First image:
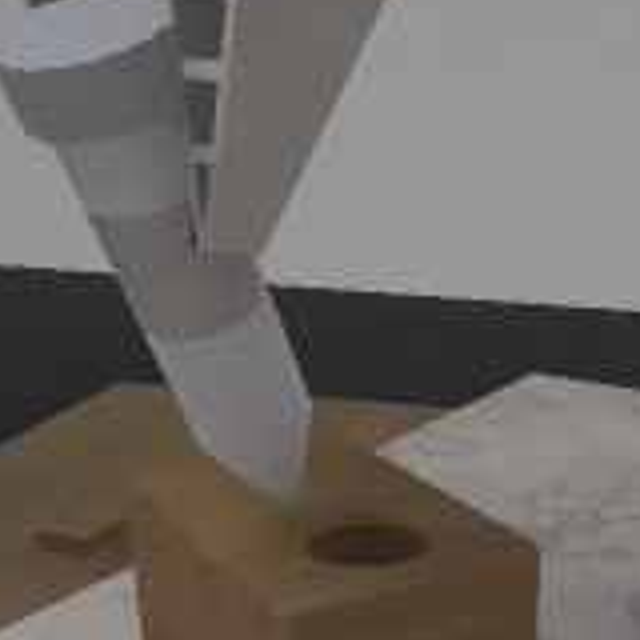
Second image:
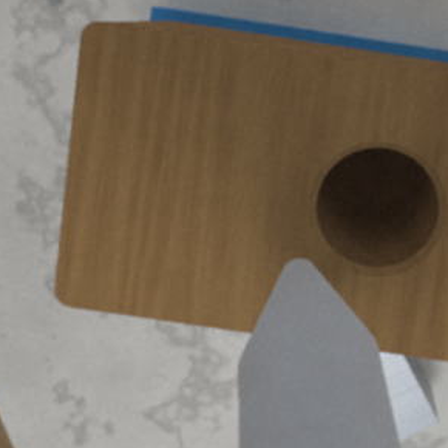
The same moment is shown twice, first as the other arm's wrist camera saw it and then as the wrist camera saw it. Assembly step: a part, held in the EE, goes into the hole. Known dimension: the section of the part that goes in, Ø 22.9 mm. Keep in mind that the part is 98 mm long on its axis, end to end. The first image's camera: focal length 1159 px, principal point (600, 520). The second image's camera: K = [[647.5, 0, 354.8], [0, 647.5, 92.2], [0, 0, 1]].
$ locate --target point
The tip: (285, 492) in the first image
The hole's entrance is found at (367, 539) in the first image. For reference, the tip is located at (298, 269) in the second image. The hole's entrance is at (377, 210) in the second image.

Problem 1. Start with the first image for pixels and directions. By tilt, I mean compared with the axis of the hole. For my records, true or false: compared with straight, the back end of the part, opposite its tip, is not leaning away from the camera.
True
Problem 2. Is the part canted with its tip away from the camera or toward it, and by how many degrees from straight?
Tip away from the camera, 22°
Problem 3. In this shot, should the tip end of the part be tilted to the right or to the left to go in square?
It should be tilted to the left.
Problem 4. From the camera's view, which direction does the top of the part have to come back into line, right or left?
Right
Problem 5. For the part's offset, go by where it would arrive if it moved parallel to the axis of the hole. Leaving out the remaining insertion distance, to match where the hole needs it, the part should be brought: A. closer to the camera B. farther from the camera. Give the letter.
A
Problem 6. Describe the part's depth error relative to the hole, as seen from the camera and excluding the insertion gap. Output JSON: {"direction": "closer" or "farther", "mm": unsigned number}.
{"direction": "farther", "mm": 7}
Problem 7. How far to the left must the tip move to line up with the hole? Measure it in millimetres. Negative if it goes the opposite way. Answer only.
-16
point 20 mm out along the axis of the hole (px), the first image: (365, 447)
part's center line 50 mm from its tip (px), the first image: (199, 293)
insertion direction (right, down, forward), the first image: [-0.05, 0.93, 0.37]
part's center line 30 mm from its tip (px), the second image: (315, 417)
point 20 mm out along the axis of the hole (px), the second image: (381, 244)
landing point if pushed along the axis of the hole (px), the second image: (302, 254)
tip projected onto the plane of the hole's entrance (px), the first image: (287, 528)
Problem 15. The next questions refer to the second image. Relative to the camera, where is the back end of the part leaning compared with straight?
Away from the camera
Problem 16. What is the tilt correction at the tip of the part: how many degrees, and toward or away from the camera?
24° away from the camera
